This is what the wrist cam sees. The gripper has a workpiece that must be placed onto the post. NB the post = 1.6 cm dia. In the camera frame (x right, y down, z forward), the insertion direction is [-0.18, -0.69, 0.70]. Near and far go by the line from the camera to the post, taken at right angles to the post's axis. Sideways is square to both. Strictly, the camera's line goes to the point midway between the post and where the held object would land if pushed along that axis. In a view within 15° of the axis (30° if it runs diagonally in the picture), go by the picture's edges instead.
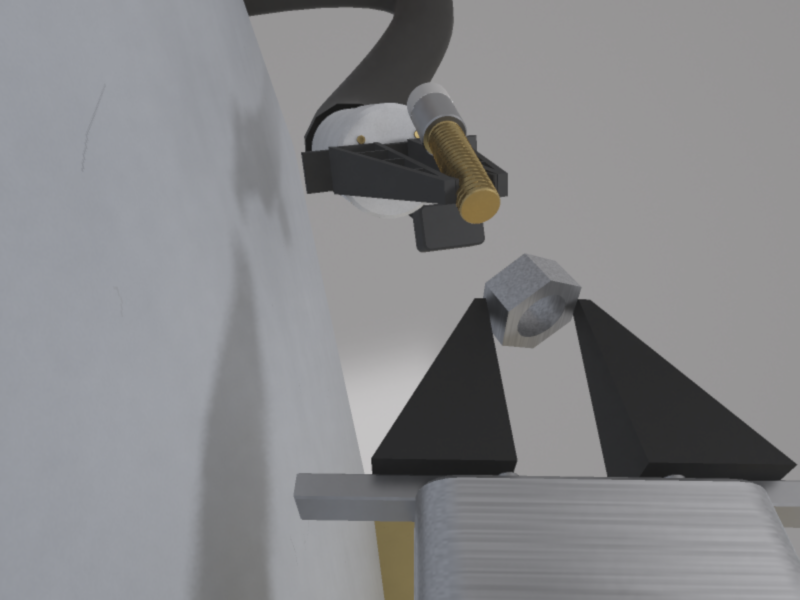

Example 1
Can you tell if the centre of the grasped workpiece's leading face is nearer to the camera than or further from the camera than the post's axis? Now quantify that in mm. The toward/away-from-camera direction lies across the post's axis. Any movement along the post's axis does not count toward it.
Further, 4.1 mm
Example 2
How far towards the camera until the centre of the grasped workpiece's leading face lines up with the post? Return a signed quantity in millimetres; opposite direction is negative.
4.1
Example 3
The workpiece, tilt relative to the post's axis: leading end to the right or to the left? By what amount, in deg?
Left, 12°
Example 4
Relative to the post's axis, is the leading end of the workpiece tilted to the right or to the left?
Left
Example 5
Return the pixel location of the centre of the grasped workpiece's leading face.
x=516, y=288
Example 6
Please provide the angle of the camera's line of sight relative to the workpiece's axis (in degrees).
55°
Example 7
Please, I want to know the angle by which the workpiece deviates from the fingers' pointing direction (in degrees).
25°
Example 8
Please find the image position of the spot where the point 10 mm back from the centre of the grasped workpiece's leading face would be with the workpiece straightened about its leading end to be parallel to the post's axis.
x=528, y=310
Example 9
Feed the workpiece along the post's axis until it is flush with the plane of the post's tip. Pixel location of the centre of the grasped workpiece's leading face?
x=481, y=216
